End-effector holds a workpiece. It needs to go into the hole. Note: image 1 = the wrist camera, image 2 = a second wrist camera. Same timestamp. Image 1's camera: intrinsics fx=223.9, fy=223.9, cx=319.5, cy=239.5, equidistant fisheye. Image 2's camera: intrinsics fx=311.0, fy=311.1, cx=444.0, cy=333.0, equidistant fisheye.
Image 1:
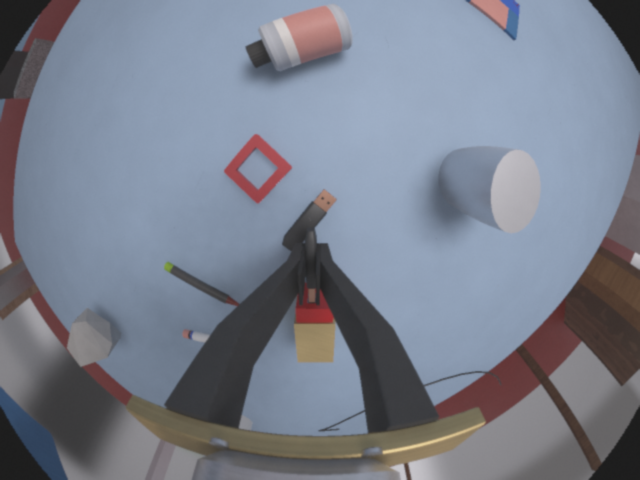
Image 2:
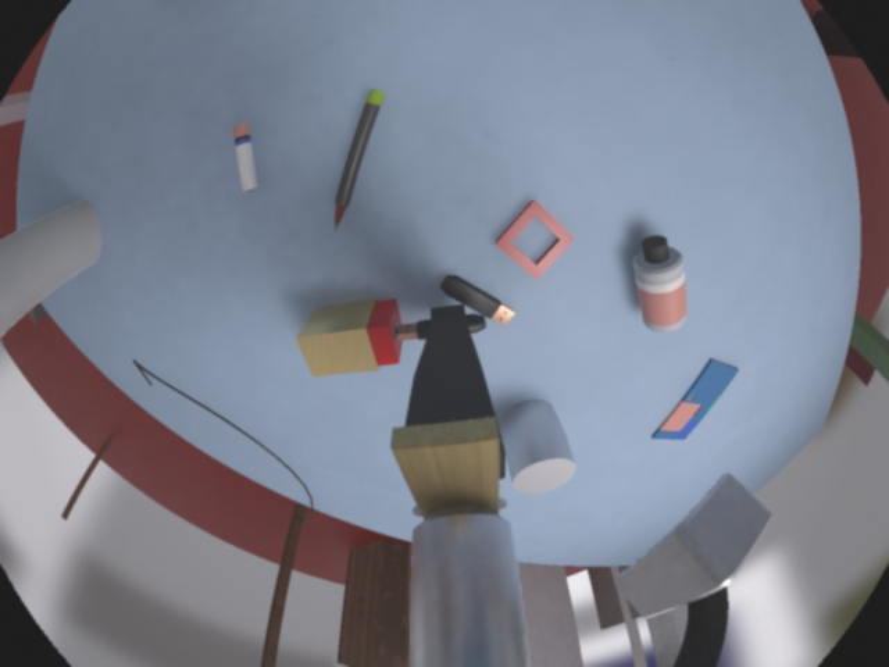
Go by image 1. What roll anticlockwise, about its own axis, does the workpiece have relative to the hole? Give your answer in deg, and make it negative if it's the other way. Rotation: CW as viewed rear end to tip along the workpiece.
0
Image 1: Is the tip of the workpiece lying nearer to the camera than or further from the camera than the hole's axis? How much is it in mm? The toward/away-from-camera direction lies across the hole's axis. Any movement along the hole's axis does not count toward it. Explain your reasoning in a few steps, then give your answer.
Image 1: tip at (312,297), hole at (312,297)
Image 2: tip at (398,332), hole at (395,330)
Let g be the gap along the axis, d the offset away from image 1's camera, and s the offset to the right in image 1
s ≈ 0.1 mm
In image 1 it looks 0.2 mm out along the axis: 0.82 g + 0.58 d = 0.2
In image 2 it looks 1.4 mm across the axis (down is positive): -0.54 d + 0.84 s = 1.4
Solving: g = 2.0 mm, d = -2.4 mm
=> Nearer, 2.4 mm
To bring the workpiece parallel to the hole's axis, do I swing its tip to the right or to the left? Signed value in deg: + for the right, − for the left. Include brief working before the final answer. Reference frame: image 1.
Tip at (312,297)
50 mm back along its center line: (311,233)
If it were straight, that would be at (311,233)
The difference has a component of 0.0 px to the right
At about 1.56 px/mm, that's 0.0 / 1.56 = 0.0 mm
Its rear end leans asin(0.0 / 50) = 0° that way
=> 0
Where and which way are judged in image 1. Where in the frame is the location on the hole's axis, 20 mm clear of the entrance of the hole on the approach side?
(311,274)
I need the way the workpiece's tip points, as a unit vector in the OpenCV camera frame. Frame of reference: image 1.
[0.00, 0.94, 0.35]
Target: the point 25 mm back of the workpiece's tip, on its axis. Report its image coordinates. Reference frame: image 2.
(439,327)
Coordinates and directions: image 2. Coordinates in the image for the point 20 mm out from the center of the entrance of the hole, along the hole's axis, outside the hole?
(428,326)
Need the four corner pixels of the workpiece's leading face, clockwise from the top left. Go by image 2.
(398,324), (400,330), (398,341), (396,335)
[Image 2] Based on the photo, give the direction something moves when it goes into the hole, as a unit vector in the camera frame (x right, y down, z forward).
[-0.99, 0.13, 0.05]
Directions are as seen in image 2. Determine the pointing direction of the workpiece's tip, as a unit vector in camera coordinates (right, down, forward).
[-0.99, 0.13, 0.05]
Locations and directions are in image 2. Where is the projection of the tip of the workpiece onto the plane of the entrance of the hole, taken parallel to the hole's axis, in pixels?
(395,333)
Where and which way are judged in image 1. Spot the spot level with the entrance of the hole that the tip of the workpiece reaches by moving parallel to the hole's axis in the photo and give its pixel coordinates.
(312,299)
